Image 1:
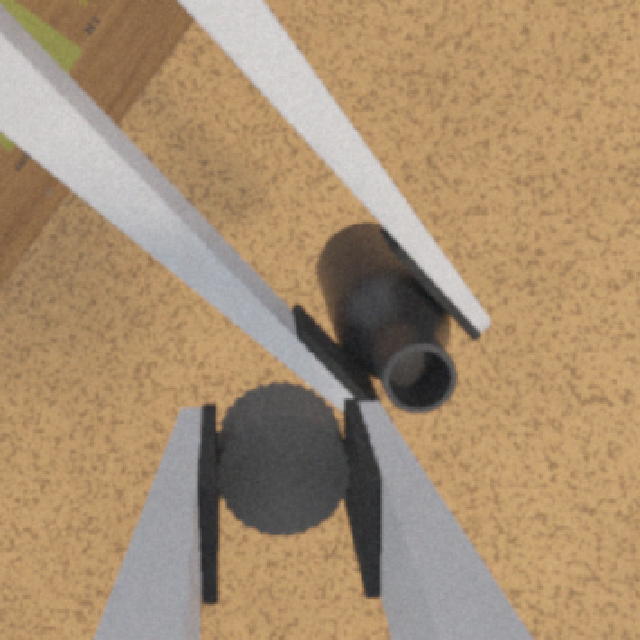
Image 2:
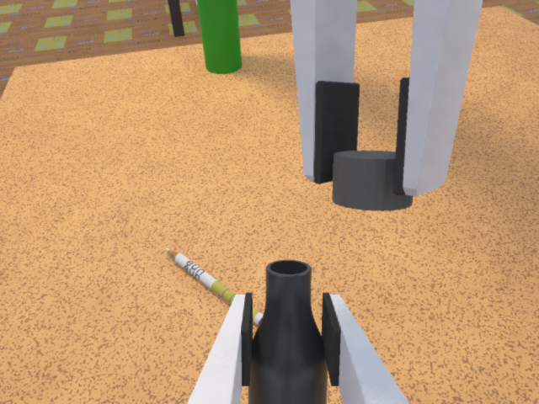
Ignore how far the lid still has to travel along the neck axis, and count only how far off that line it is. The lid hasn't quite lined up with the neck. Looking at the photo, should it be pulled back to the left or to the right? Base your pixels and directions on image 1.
It should be pulled back to the right.
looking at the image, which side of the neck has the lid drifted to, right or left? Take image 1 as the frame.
left
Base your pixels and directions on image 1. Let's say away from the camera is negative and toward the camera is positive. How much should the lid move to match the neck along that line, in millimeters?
-8.2 mm
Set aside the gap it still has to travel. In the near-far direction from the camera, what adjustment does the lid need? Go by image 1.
Move it farther from the camera.
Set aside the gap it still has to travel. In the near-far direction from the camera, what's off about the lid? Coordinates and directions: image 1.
It's too near the camera.
